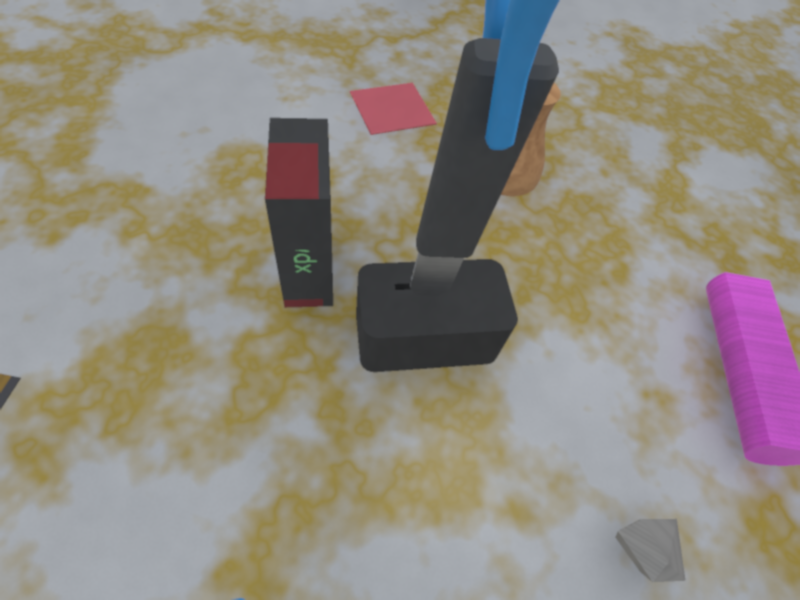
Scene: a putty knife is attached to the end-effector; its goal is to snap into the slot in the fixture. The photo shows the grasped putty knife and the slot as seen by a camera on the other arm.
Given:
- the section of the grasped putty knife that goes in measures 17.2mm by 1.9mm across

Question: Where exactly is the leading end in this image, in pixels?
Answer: (427, 294)

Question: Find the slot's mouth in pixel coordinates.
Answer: (415, 286)

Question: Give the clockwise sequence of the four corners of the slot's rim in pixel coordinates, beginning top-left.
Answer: (394, 283), (435, 282), (436, 288), (395, 290)

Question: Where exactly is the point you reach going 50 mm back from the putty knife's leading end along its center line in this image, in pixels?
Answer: (448, 233)

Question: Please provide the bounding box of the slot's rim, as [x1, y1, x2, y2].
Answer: [394, 282, 436, 290]

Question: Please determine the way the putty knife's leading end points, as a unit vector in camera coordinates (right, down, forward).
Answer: [-0.10, 0.41, 0.91]

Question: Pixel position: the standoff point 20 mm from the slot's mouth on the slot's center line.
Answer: (421, 259)

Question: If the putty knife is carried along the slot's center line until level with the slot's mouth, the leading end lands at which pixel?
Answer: (426, 298)

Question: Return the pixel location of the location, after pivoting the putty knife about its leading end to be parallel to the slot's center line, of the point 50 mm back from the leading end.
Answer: (447, 216)

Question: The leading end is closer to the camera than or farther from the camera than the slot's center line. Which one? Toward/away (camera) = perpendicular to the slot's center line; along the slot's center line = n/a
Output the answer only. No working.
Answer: closer

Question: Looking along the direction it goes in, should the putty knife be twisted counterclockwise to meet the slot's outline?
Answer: Yes.

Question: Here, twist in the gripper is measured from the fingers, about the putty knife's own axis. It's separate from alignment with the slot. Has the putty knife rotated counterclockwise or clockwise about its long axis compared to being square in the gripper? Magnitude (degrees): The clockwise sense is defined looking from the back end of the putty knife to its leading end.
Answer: counterclockwise, 0.2°

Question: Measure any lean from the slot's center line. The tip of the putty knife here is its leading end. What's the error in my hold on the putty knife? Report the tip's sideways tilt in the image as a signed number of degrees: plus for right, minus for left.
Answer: -2.0°

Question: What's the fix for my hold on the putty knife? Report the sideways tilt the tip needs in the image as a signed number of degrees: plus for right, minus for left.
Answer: 2.0°

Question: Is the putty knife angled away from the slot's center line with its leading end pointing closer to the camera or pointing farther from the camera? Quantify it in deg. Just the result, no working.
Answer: farther, 8.1°
